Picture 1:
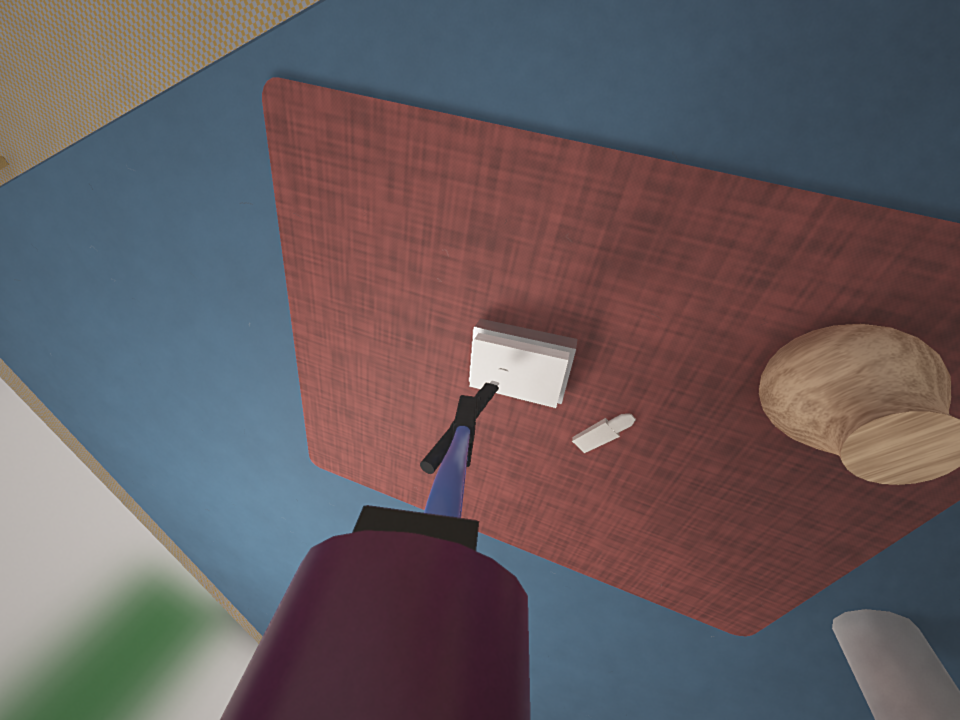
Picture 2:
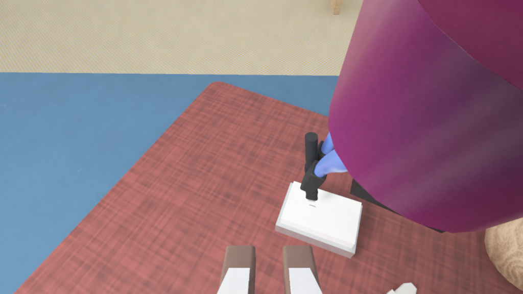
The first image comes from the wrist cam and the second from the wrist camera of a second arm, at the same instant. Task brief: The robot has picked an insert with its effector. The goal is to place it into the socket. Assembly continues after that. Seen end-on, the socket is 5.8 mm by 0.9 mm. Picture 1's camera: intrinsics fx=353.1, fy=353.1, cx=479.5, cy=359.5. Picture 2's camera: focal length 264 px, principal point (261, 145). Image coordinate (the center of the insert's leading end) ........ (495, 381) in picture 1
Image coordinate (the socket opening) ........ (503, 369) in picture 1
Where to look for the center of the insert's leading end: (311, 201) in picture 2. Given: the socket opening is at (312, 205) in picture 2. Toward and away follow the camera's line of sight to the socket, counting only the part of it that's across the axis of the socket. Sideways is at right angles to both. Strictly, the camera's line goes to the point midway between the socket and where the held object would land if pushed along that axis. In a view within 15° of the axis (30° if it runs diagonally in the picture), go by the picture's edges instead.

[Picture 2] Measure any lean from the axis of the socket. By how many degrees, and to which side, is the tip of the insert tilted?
8° to the right
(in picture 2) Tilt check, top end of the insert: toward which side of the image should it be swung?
Right
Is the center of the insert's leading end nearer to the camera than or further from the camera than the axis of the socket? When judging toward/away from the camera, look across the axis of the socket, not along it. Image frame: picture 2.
nearer
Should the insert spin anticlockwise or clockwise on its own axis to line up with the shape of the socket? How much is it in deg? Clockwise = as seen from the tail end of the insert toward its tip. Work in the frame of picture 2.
Can't tell exactly from this view: somewhere between 29 deg clockwise and 1 deg anticlockwise. A closer look or another angle would help.
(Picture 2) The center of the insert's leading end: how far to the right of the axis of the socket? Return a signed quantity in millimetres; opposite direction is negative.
-1.7
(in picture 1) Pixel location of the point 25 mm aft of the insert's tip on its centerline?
(474, 407)
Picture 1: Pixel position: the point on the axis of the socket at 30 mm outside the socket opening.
(488, 401)
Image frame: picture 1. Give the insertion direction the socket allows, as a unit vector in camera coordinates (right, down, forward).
[0.29, -0.49, 0.82]
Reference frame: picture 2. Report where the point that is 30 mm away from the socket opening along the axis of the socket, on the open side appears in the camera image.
(319, 185)
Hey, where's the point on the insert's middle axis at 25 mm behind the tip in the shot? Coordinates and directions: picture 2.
(311, 181)
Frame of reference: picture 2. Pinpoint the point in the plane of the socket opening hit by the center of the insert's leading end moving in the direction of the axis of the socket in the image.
(309, 207)
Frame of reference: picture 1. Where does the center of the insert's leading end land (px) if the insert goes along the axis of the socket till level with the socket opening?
(500, 372)
